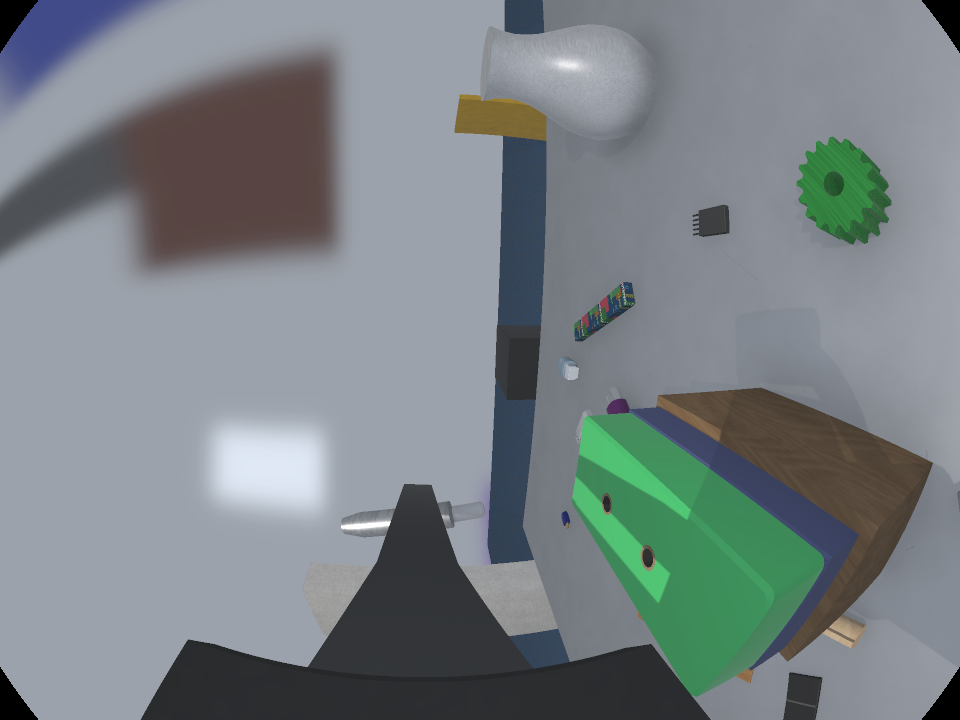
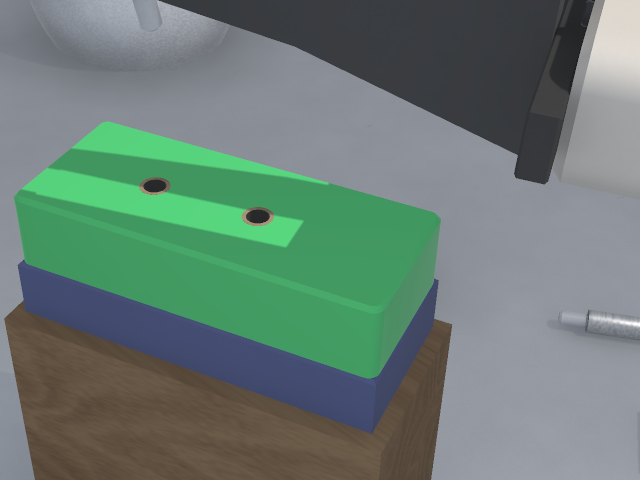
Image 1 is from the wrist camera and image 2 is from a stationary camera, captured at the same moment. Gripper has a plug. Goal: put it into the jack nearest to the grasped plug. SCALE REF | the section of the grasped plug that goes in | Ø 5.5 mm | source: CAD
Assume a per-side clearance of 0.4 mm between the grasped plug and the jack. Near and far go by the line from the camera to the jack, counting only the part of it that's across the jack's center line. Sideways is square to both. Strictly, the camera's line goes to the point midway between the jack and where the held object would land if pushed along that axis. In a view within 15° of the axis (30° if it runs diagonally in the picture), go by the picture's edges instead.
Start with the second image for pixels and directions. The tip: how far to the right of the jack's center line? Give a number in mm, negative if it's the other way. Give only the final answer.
2.2
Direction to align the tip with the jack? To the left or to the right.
left
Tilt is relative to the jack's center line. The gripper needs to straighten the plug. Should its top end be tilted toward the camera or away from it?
away
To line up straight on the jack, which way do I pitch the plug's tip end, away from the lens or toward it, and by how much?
Toward the lens, 8°
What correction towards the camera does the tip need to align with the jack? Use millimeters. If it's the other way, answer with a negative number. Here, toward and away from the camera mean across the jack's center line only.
3.0
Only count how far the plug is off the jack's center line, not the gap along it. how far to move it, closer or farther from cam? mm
closer, 3.0 mm
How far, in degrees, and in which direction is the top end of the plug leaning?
11° to the left
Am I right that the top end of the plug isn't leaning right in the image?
Yes
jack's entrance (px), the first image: (606, 504)
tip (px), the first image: (484, 508)
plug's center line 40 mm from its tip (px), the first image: (369, 524)
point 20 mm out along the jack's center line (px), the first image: (555, 511)
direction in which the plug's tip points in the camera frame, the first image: [0.98, -0.20, -0.01]
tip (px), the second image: (152, 26)
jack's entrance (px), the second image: (154, 186)
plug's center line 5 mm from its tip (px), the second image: (147, 9)
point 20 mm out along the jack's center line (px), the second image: (150, 121)
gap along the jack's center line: 44.9 mm
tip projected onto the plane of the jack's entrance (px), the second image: (162, 179)
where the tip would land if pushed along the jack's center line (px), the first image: (608, 495)
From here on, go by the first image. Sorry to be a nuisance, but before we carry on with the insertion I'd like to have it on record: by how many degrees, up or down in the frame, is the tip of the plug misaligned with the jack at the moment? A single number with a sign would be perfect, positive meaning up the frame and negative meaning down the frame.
+7°
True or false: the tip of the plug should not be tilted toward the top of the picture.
True
